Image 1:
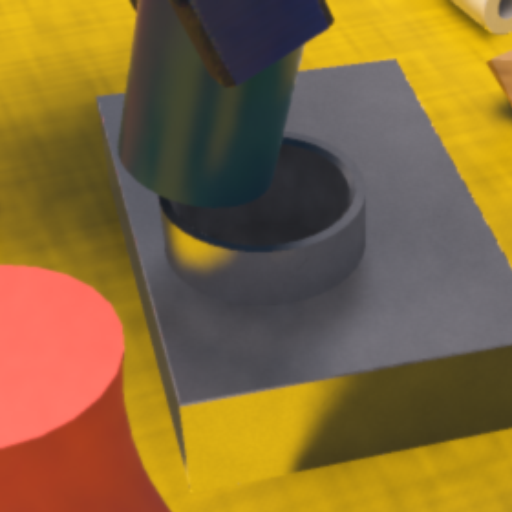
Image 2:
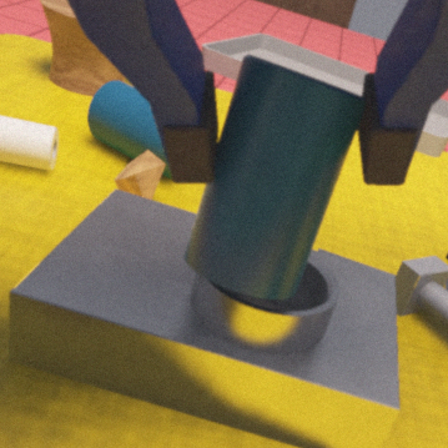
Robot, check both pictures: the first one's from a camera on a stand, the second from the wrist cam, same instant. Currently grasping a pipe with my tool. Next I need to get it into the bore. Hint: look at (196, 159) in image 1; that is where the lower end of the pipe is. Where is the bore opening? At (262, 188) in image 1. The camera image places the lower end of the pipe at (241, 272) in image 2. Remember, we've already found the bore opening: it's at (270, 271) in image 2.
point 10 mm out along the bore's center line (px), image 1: (260, 144)
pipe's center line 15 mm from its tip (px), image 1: (209, 94)
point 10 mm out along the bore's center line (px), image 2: (279, 240)
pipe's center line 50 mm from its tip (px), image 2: (307, 76)
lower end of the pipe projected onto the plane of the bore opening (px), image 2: (238, 284)
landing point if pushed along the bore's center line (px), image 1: (198, 175)
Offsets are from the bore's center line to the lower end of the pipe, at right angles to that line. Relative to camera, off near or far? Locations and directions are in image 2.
Near
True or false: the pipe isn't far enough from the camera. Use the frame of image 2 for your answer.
True
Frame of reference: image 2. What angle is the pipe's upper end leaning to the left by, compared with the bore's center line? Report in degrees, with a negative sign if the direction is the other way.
-3
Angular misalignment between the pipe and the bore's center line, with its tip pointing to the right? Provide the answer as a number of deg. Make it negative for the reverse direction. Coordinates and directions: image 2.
-3
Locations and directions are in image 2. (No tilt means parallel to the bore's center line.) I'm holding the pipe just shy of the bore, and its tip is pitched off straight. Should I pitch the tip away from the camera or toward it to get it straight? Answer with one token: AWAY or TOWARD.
AWAY
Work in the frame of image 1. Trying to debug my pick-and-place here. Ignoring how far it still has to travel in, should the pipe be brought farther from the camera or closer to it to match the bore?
Closer
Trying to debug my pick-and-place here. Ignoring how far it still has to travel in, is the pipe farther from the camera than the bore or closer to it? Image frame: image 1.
Farther
